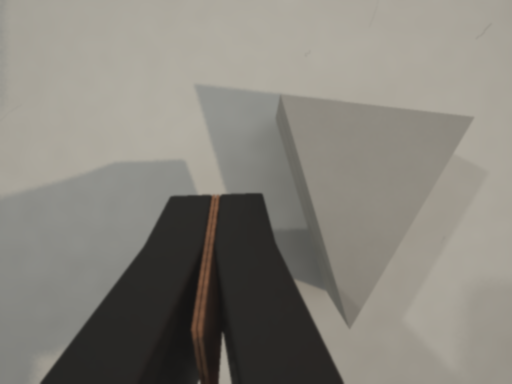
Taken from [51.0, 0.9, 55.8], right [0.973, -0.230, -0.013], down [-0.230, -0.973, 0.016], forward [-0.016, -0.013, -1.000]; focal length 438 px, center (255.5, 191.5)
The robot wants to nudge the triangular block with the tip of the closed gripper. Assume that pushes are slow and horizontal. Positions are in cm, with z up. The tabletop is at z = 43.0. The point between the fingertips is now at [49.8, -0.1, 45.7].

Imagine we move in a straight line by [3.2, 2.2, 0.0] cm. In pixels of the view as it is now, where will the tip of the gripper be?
[331, 112]

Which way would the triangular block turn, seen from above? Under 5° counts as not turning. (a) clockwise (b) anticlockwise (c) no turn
a

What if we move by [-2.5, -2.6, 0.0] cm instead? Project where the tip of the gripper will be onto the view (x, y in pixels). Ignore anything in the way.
[140, 370]

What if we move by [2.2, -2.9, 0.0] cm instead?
[340, 339]
